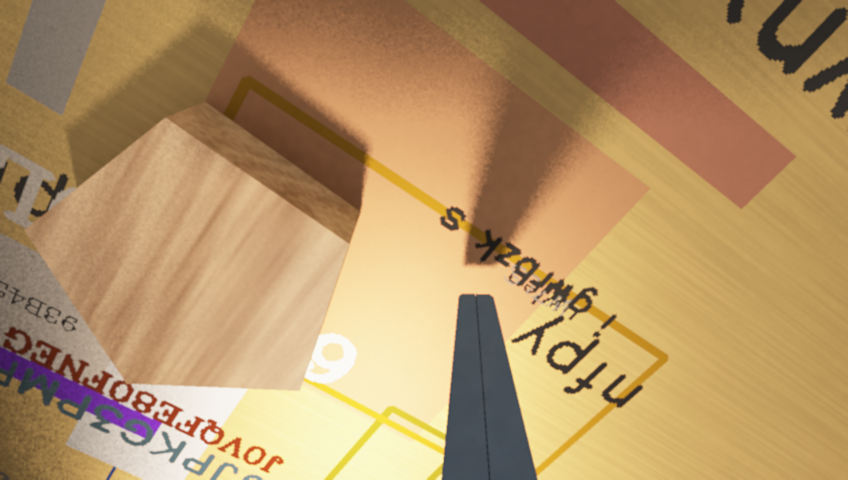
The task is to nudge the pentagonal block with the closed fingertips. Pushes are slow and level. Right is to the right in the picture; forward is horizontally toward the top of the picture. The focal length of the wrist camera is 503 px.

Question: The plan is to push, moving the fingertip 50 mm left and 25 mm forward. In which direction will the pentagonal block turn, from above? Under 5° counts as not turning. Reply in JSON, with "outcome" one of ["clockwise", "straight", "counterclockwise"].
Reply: {"outcome": "counterclockwise"}
